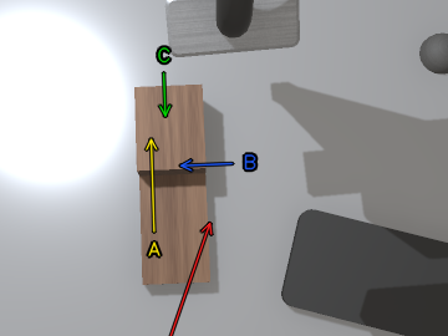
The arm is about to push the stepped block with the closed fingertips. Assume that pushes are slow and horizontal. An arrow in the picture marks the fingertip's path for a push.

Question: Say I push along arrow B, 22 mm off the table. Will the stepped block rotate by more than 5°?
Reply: No

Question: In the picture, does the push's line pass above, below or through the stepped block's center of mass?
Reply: Through it

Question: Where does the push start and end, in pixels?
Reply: From (232, 163) to (181, 165)
